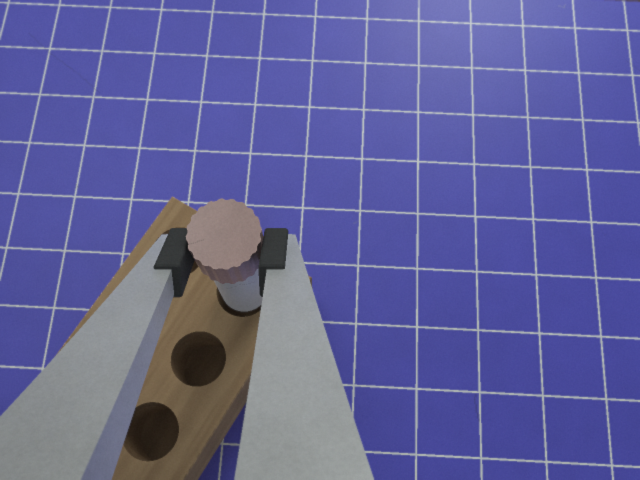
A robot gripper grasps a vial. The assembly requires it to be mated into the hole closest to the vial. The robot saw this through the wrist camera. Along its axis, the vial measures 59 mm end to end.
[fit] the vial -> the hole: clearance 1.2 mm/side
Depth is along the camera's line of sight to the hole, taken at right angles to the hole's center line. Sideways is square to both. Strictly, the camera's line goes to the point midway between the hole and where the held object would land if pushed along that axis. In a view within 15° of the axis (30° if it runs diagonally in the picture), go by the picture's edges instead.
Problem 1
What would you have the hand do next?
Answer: It's lined up and straight, so guide it straight in.
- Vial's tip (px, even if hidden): (245, 289)
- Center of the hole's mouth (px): (243, 290)
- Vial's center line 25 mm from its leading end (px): (237, 269)
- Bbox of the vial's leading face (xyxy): [224, 269, 266, 309]
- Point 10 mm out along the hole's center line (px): (240, 283)
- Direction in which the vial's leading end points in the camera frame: [0.00, 0.33, 0.94]
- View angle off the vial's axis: 16 deg
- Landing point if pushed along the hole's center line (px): (245, 290)
